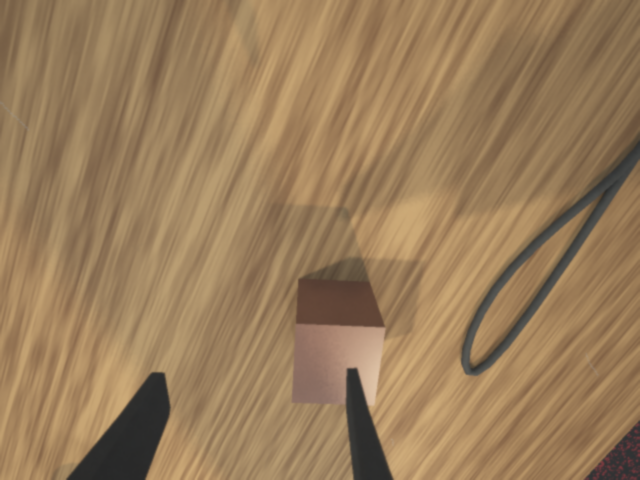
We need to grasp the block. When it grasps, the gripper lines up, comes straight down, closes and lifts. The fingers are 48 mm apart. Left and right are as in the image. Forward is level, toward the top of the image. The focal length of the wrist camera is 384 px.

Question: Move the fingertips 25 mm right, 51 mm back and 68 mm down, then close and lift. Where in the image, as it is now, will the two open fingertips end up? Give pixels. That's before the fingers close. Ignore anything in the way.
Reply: (281, 375) and (381, 373)

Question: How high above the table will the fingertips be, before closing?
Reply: 25 mm

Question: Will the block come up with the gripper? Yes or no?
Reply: Yes

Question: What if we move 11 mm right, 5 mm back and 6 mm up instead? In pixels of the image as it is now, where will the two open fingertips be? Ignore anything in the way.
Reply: (207, 419) and (391, 415)

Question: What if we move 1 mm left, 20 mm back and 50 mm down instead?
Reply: (214, 344) and (331, 341)

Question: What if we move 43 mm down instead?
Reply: (207, 308) and (335, 306)

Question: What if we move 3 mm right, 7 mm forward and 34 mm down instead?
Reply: (208, 305) and (347, 302)

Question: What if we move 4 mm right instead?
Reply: (181, 390) and (358, 385)

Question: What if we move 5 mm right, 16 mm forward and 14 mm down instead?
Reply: (195, 310) and (360, 307)
